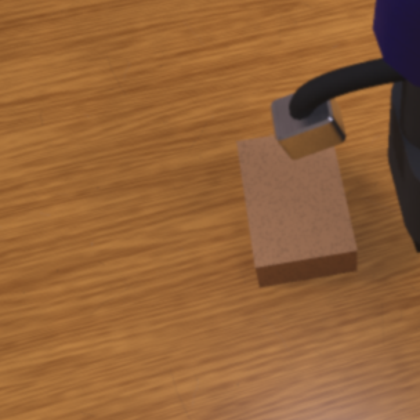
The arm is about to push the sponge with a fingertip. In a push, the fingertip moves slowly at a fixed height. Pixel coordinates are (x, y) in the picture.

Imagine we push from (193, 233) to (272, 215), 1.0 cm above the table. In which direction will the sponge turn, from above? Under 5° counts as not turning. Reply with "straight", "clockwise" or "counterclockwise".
straight
